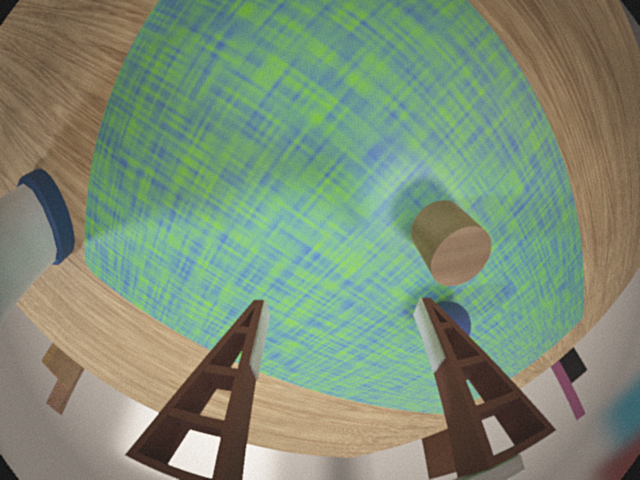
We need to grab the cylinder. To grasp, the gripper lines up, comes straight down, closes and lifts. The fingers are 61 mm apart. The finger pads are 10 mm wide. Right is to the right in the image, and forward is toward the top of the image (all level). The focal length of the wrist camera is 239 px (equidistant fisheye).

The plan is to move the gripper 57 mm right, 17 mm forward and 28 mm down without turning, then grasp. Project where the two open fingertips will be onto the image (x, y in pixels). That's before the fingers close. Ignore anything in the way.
(398, 236) and (496, 237)

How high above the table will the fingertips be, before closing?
18 mm

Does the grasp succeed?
Yes

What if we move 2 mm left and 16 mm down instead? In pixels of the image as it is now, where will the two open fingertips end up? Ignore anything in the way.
(269, 282) and (402, 282)

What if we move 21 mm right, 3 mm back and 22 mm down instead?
(320, 280) and (438, 278)
